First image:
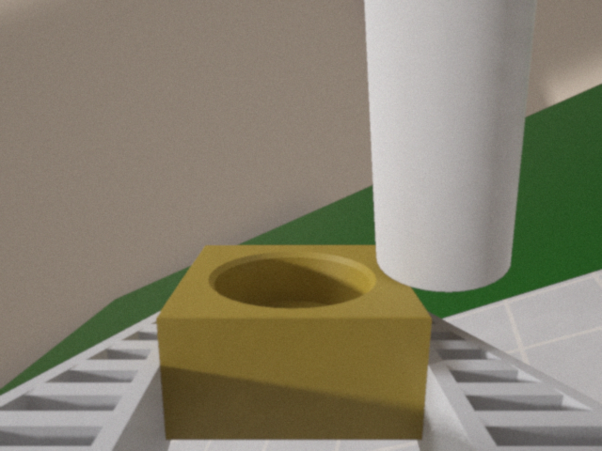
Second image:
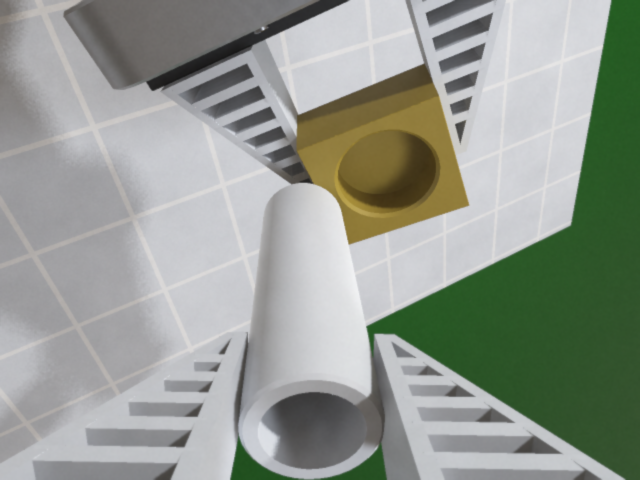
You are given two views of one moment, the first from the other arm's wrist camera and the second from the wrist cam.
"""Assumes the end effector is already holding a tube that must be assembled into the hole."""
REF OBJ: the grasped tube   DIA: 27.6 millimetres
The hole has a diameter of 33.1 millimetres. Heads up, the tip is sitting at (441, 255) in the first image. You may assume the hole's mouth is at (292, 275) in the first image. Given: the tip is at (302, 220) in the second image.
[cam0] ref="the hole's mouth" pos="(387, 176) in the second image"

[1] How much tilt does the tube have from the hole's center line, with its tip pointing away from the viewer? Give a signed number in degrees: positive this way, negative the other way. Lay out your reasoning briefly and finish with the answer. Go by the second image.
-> If it were straight, the tube would be seen about 39° from end-on
It's seen about 25° from end-on
Its rear end leans 39 - 25 = 14° toward the viewer, so its tip points away from the viewer
Final answer: 14
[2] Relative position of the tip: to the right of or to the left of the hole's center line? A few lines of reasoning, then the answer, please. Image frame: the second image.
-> Tip at (302, 220), hole at (387, 176)
Gap along the axis ≈ 3.5 mm
Pushed straight in, it lands at (302, 213)
Its miss has a component of 87.6 px to the left
Scale that way ≈ 2.9 px/mm
Offset = 87.6 / 2.9 = 30.2 mm
Final answer: Left
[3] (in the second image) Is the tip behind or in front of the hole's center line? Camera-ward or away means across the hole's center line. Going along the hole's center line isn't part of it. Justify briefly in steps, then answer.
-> The second image: tip at (302, 220), hole at (387, 176)
The first image: tip at (441, 255), hole at (292, 275)
Let g be the gap along the axis, d the offset away from the second image's camera, and s the offset to the right in the second image
s ≈ -30.2 mm
In the second image it looks 7.8 mm out along the axis: 0.58 g + 0.81 d + 0.13 s = 7.8
In the first image it looks 4.2 mm out along the axis: 0.94 g + 0.32 d + 0.1 s = 4.2
Solving: g = 3.6 mm, d = 11.9 mm
Final answer: Behind
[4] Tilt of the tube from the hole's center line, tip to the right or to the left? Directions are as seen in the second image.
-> Left
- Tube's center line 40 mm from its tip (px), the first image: (445, 62)
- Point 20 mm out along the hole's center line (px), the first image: (292, 182)
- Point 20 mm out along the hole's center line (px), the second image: (395, 213)
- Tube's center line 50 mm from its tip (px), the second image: (306, 300)
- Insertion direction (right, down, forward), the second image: [-0.01, -0.67, 0.74]
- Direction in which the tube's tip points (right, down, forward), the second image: [-0.04, -0.47, 0.88]
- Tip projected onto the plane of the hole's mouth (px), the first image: (439, 270)
